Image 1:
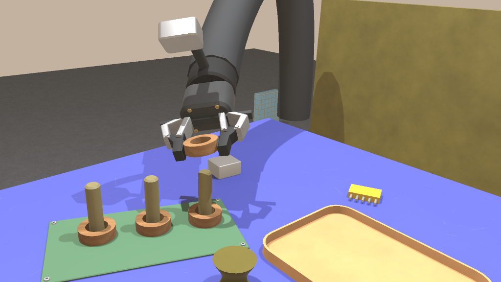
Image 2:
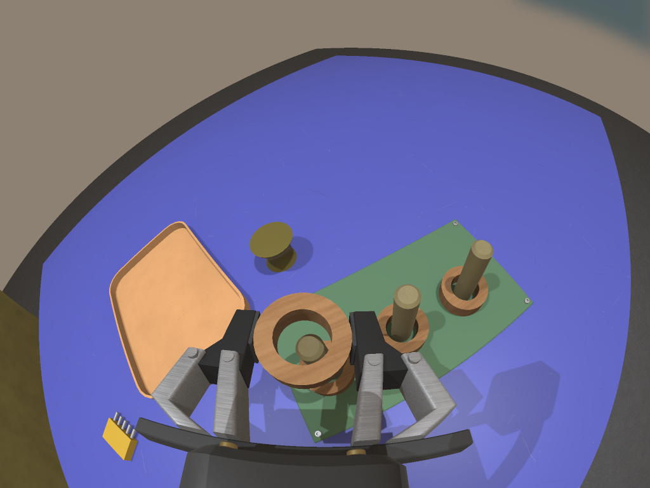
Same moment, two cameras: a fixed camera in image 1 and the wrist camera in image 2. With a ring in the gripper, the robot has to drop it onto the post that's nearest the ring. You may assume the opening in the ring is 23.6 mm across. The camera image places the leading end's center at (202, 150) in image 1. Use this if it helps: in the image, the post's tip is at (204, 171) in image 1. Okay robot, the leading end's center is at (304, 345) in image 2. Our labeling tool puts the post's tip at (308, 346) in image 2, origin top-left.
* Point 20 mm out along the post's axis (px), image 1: (204, 155)
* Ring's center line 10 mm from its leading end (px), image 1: (200, 142)
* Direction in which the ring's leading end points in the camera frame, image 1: [0.15, 0.93, 0.33]
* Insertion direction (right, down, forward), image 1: [-0.04, 0.93, 0.36]
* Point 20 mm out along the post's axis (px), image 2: (298, 333)
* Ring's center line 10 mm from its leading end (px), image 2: (302, 338)
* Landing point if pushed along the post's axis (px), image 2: (315, 357)
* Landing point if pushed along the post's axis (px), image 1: (202, 168)
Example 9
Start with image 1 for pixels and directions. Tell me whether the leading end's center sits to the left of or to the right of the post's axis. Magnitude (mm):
Left, 2.6 mm
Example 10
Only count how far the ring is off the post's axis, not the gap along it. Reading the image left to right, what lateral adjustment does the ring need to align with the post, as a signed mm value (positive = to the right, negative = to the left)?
+2.6 mm
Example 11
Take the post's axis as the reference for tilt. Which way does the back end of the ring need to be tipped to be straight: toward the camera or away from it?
The back end needs to be tipped toward the camera.
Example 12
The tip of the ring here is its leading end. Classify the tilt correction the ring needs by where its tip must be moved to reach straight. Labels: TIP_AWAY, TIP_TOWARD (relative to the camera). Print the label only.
TIP_AWAY
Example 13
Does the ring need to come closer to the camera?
Yes.
